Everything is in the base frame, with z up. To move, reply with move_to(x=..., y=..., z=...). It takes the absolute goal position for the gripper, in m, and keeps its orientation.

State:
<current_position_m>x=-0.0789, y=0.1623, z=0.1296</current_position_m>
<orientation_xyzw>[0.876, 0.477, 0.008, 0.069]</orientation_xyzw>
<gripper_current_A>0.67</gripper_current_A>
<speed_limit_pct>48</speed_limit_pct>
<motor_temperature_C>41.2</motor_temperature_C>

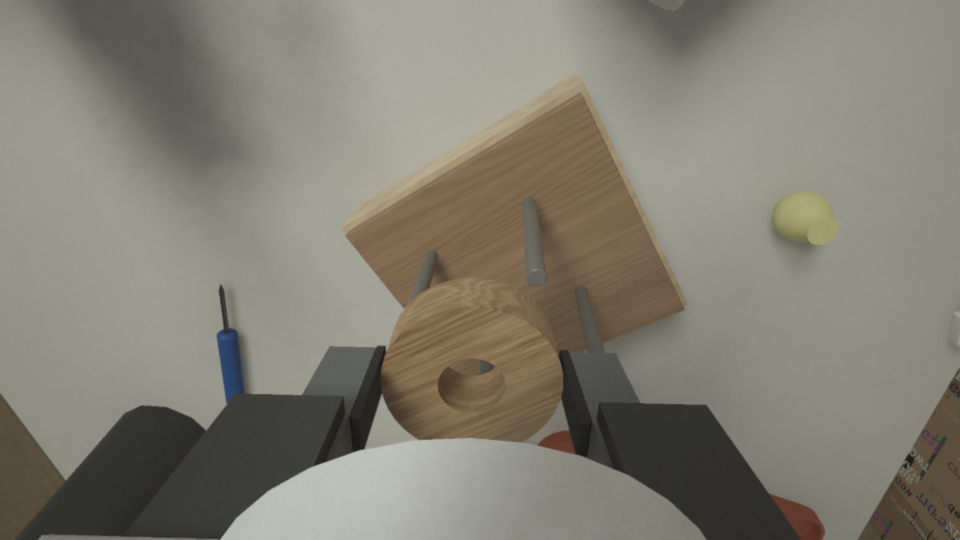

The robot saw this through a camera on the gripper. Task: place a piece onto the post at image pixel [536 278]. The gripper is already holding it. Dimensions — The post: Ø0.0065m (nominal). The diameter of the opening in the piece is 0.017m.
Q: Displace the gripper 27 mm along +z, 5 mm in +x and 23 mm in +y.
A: move_to(x=-0.0739, y=0.1853, z=0.1566)

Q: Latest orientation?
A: [0.876, 0.477, 0.008, 0.069]
